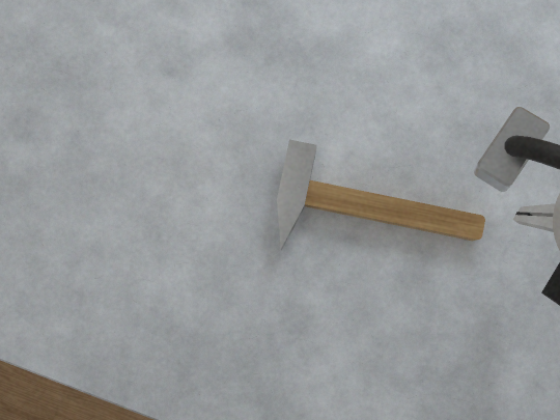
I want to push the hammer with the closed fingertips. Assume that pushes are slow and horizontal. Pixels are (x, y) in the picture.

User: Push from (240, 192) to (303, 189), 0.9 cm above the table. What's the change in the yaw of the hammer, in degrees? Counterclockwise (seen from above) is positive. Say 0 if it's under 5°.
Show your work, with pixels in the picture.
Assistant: In the picture, it goes mostly right.
The center of mass is at (304, 189).
The push's line passes through the center of mass.
Pushing right, through the center of mass, slides it with almost no turn.
Answer: 0
